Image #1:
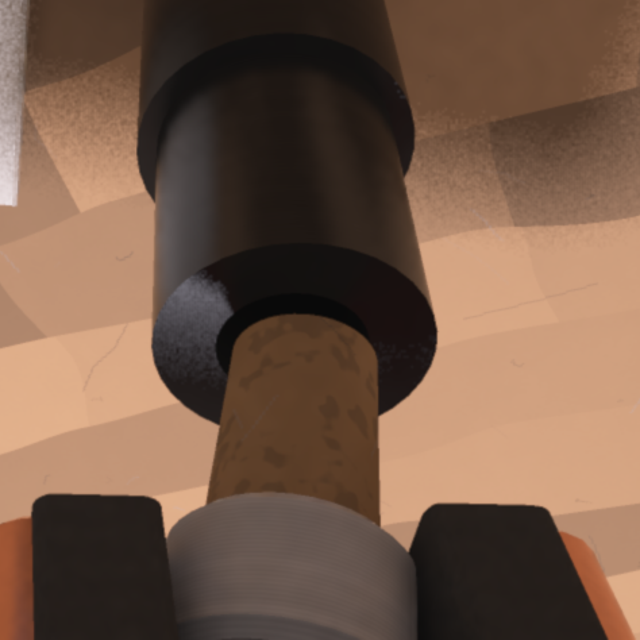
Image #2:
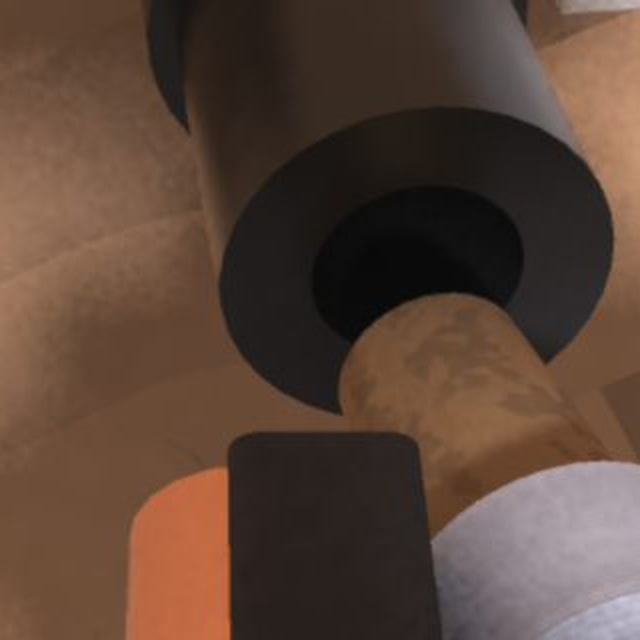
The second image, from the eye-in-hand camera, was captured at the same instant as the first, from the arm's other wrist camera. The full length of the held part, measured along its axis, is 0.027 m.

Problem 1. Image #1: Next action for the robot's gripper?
Tilt the held part's tail end 7.9° right and 3.4° closer to the camera, pivoting on its leading end. Shift the held part 0.08 cm left and 0.34 cm farther from the camera. Then guide it straight in.
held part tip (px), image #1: (303, 361)
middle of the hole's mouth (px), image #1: (291, 347)
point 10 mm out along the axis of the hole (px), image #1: (300, 442)
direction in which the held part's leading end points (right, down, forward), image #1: [0.22, -0.71, 0.67]
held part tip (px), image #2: (432, 374)
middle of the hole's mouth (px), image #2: (417, 272)
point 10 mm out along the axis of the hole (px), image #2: (457, 393)
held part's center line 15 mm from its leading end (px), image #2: (534, 559)
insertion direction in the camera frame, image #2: [-0.10, -0.54, 0.84]
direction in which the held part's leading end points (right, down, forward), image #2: [-0.22, -0.45, 0.87]
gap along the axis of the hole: 0.47 cm
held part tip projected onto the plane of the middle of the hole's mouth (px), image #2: (414, 319)
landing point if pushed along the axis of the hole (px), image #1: (299, 317)
